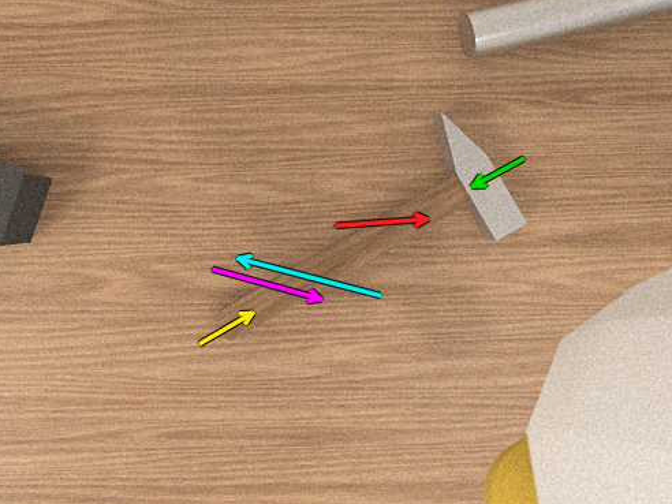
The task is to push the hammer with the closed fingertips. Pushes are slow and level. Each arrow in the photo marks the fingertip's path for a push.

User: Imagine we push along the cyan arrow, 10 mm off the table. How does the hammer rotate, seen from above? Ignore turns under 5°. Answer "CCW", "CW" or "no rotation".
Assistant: CW
